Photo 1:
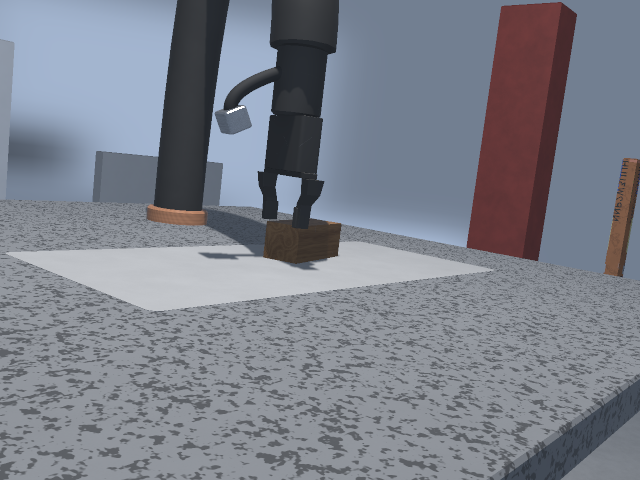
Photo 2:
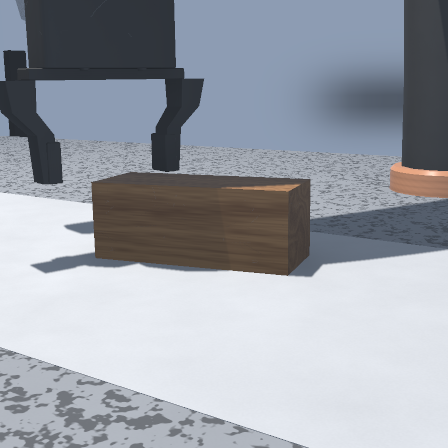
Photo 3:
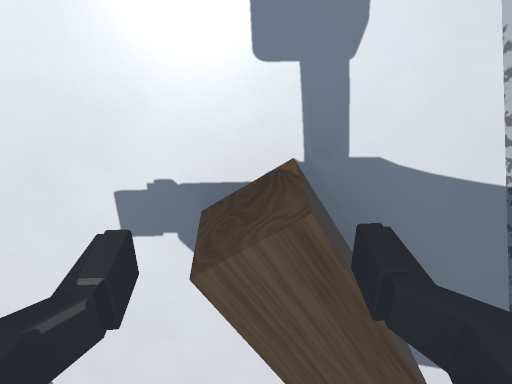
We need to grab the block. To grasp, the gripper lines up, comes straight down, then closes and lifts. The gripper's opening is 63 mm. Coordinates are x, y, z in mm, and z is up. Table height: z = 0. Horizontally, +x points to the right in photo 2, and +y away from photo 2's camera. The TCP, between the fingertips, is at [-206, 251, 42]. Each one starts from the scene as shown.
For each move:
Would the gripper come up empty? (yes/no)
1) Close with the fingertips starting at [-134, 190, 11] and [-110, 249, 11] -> no
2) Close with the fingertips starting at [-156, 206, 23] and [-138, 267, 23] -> no
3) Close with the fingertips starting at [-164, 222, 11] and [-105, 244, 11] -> yes
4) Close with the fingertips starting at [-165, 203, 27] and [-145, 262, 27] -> no
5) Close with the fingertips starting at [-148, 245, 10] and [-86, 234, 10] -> yes
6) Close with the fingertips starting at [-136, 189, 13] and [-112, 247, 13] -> no
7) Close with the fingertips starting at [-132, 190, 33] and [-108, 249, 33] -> no
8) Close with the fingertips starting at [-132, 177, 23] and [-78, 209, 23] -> yes
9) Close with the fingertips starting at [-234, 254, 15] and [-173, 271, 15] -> yes
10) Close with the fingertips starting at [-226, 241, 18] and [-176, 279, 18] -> yes
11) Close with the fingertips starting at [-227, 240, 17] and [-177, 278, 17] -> yes
